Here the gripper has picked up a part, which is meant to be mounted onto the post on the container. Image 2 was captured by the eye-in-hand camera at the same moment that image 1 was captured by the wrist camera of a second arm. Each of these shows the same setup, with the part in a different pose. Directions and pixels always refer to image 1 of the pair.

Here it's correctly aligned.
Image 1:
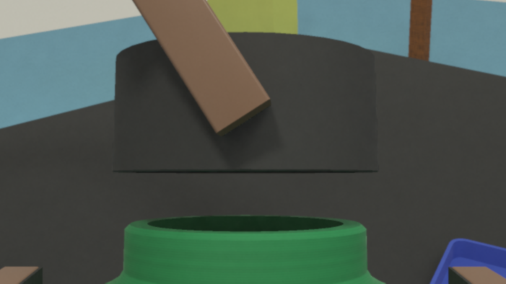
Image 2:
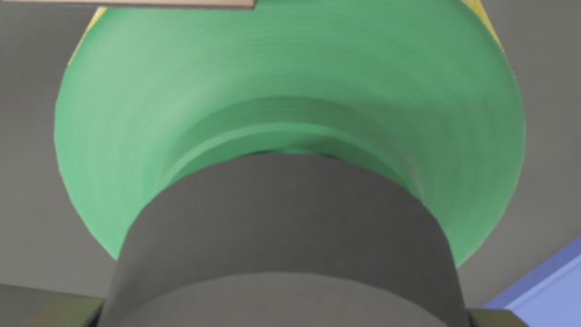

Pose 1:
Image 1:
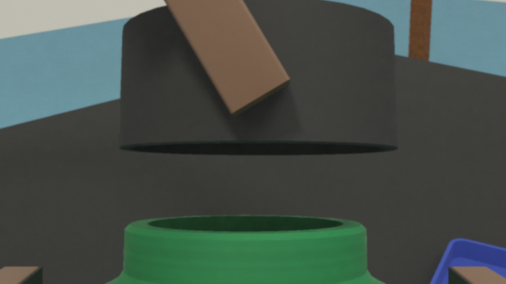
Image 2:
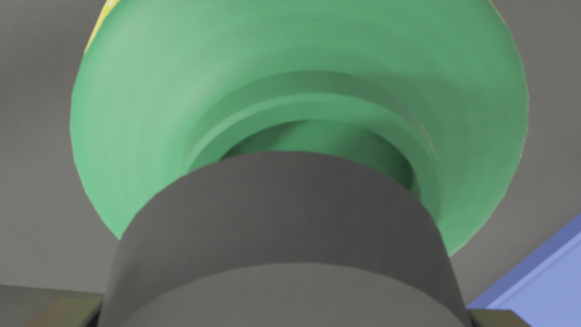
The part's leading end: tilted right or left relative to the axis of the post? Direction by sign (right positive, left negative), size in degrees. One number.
0
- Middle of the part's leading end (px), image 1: [257, 150]
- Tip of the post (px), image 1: [245, 222]
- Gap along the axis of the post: 16 mm

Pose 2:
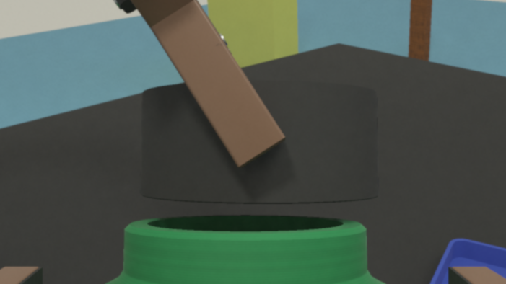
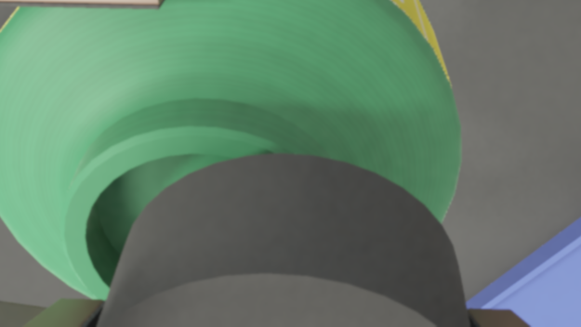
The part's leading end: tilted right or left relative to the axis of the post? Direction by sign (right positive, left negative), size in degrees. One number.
0
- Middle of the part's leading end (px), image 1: [258, 193]
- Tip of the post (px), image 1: [245, 222]
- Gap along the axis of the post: 6 mm

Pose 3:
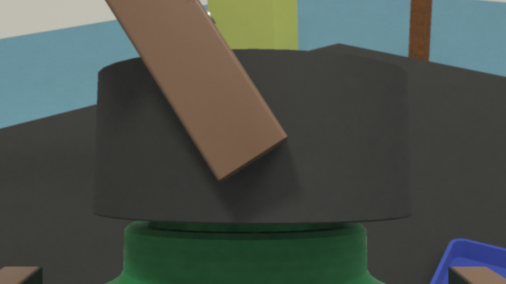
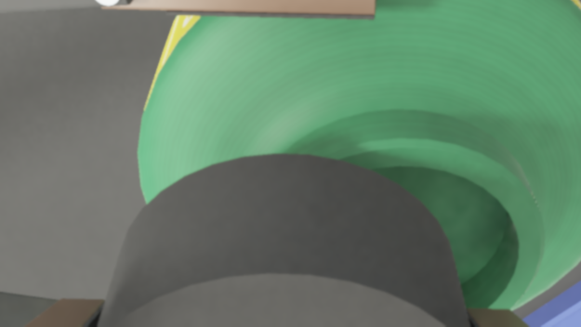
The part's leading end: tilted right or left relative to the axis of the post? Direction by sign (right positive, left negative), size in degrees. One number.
0
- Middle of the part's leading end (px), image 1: [251, 211]
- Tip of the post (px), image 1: [245, 222]
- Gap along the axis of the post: 4 mm
